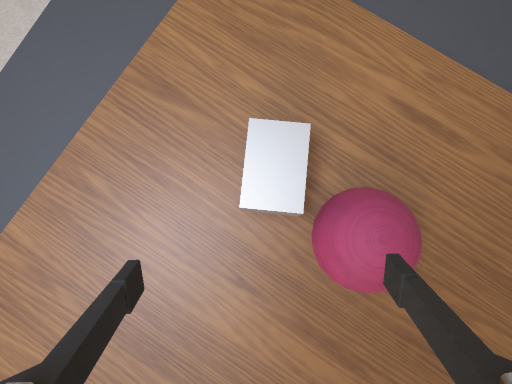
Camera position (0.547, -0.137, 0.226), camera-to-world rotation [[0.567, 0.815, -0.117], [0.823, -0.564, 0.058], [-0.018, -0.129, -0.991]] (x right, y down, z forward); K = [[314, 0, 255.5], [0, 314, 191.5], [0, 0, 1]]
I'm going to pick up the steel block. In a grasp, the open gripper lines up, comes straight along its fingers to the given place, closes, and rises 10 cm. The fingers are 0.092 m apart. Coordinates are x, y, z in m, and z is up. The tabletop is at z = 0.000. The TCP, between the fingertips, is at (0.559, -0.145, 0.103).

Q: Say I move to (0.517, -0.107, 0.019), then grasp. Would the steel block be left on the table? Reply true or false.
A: false

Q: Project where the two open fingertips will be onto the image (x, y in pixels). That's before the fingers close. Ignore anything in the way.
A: (204, 171) and (342, 167)

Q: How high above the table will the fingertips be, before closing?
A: 0.019 m
